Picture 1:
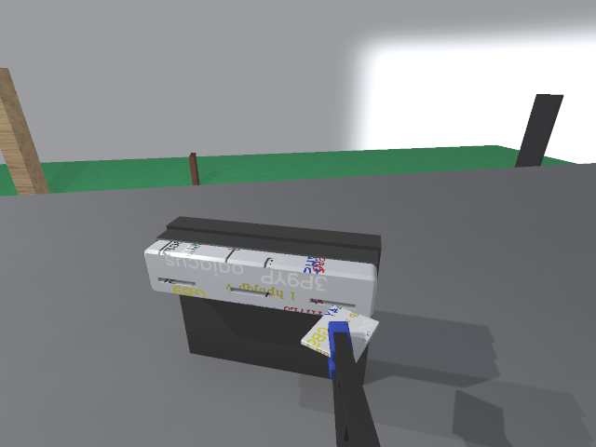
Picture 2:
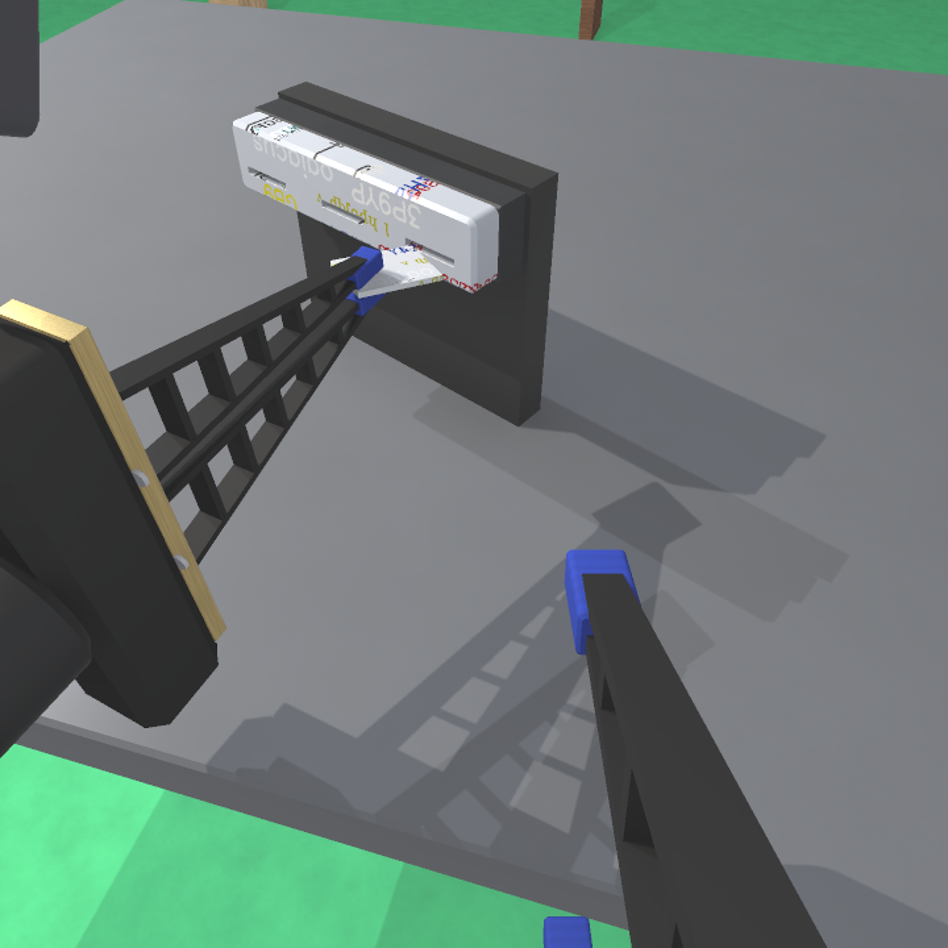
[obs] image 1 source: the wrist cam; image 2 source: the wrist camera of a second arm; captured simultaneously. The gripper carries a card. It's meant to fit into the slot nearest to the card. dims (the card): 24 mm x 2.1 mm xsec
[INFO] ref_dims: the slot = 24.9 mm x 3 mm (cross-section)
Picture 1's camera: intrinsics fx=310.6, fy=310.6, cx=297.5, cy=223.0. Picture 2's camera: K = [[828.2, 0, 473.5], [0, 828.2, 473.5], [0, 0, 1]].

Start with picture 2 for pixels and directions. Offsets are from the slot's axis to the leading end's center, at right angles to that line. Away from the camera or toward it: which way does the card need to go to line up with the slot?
away
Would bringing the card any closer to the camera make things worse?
Yes
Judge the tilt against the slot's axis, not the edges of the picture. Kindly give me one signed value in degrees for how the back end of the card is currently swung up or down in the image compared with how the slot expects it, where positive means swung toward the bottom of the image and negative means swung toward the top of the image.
-17°
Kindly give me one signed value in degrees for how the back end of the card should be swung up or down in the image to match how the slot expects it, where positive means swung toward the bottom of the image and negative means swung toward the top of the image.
+17°
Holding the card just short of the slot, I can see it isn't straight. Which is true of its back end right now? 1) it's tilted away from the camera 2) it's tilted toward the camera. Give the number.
1
